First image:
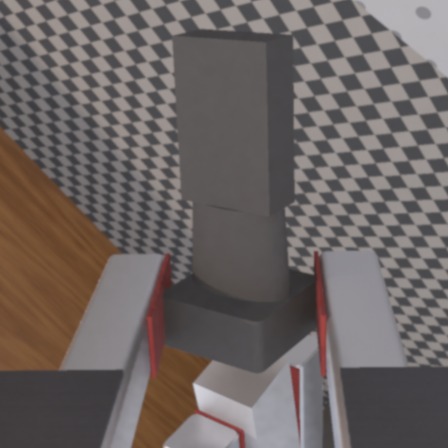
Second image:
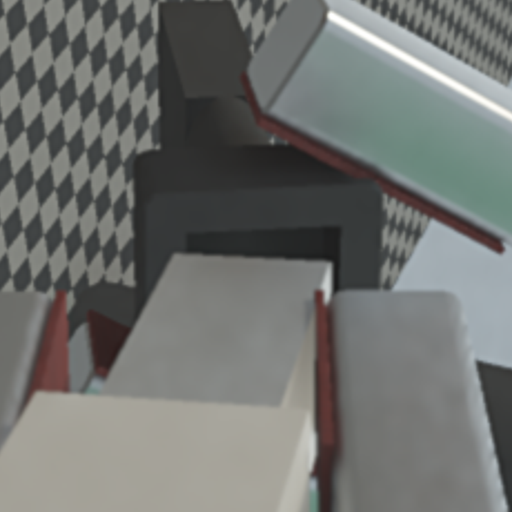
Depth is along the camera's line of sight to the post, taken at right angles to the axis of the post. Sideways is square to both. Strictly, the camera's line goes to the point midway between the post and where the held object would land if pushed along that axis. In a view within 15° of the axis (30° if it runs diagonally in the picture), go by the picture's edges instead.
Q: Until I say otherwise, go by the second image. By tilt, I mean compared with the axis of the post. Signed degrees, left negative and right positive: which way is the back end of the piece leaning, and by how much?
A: -18°

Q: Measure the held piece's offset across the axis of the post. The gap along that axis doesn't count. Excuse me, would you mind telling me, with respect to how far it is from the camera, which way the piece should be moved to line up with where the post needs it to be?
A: Nearer the camera

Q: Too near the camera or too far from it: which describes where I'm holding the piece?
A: Too far from it.
